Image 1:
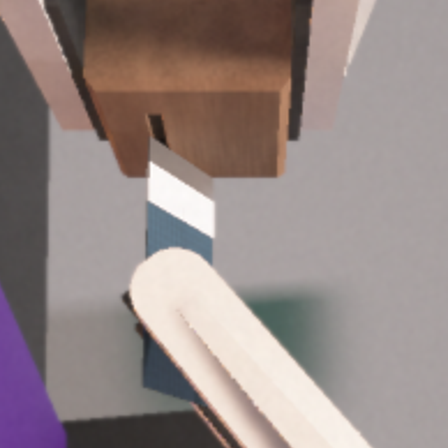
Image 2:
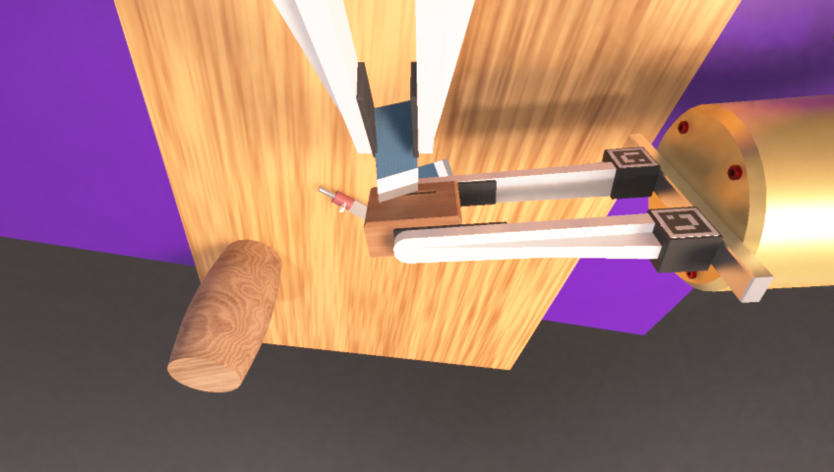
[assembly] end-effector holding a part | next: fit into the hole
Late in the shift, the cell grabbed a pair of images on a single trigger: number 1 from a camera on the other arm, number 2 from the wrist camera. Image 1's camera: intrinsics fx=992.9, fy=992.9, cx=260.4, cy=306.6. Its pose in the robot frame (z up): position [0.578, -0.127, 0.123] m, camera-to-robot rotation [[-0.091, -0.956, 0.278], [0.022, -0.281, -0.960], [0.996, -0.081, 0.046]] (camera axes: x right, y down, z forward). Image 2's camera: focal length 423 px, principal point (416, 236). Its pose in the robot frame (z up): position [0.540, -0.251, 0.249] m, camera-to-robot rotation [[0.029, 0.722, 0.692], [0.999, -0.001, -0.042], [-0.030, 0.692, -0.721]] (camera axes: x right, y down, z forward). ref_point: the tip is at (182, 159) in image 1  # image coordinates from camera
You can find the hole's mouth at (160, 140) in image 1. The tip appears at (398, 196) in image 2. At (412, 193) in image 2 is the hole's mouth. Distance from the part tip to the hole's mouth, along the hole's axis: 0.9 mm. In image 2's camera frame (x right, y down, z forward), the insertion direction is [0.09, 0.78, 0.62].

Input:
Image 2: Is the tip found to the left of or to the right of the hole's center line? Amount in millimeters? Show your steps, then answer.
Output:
Tip at (398, 196), hole at (412, 193)
Gap along the axis ≈ 0.9 mm
Pushed straight in, it lands at (398, 198)
Its miss has a component of 13.6 px left
Scale that way ≈ 2.55 px/mm
Offset = 13.6 / 2.55 = 5.3 mm
So: 5.3 mm left
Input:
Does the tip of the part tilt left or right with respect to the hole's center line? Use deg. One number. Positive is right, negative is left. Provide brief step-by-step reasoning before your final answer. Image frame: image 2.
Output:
Tip at (398, 196)
30 mm back along its center line: (395, 123)
If it were straight, that would be at (388, 123)
The difference has a component of 7.5 px right
At about 2.91 px/mm, that's 7.5 / 2.91 = 2.6 mm
Its back end leans asin(2.6 / 30) = 5° that way, so its tip points left
So: -5
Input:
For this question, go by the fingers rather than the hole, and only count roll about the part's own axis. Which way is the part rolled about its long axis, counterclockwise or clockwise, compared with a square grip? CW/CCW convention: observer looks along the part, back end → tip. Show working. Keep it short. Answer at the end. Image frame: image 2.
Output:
Across its tip, its midline runs from (379, 202) to (417, 190)
Square in the fingers, that would run from (377, 196) to (419, 196)
So it's rolled about 30° counterclockwise
So: Counterclockwise
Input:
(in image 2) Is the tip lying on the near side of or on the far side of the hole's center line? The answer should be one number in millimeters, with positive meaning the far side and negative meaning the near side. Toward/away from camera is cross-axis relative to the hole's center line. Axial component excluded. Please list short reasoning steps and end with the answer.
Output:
Image 2: tip at (398, 196), hole at (412, 193)
Image 1: tip at (182, 159), hole at (160, 140)
Let g be the gap along the axis, d the offset away from image 2's camera, and s the offset to the right in image 2
s ≈ -5.3 mm
In image 2 it looks -0.5 mm out along the axis: 0.84 g + 0.54 d + 0.01 s = -0.5
In image 1 it looks 3.4 mm across the axis (right is positive): -0.98 d - 0.21 s = 3.4
Solving: g = 1.0 mm, d = -2.3 mm
So: -2.3
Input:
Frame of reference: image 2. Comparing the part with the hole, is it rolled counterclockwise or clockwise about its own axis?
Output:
Counterclockwise
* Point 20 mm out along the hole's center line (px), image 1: (157, 272)
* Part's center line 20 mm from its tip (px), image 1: (180, 284)
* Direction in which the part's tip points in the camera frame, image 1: [-0.01, -0.95, 0.30]
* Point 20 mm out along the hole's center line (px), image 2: (406, 147)
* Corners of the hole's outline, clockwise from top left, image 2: (389, 193), (435, 190), (435, 192), (388, 196)
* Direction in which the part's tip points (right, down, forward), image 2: [0.01, 0.78, 0.63]
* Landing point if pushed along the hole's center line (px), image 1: (182, 153)
